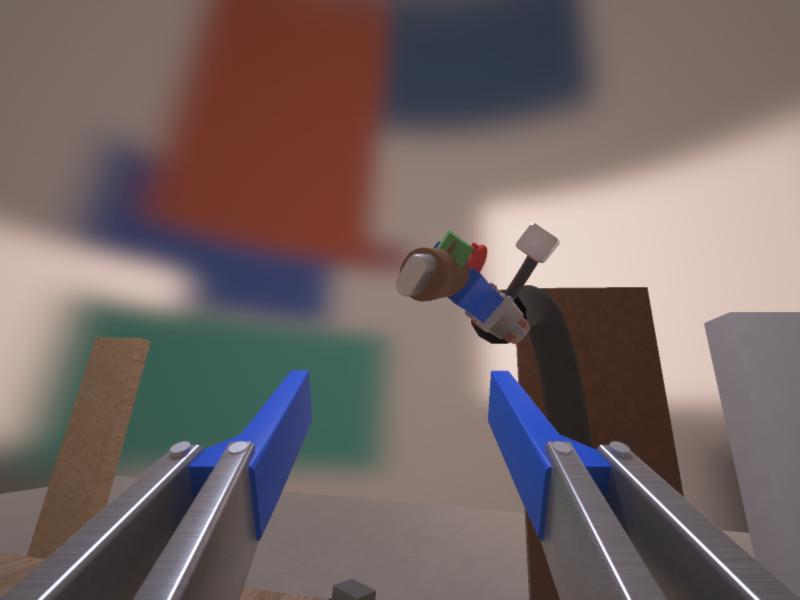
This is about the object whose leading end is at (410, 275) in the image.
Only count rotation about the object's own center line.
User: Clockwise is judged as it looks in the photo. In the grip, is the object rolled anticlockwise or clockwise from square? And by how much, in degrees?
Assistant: 0°
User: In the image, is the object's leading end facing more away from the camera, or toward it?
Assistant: toward
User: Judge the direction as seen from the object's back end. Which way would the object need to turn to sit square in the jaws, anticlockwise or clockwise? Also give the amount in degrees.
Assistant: 0°
